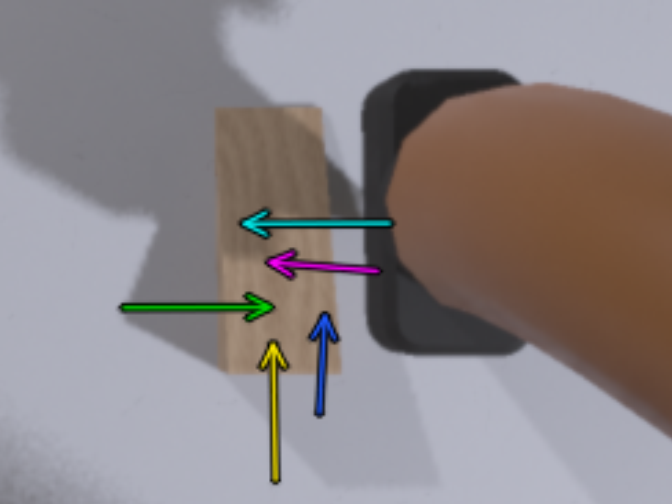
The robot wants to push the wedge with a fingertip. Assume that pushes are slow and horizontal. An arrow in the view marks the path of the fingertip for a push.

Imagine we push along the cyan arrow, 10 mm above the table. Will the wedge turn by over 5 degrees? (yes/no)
yes
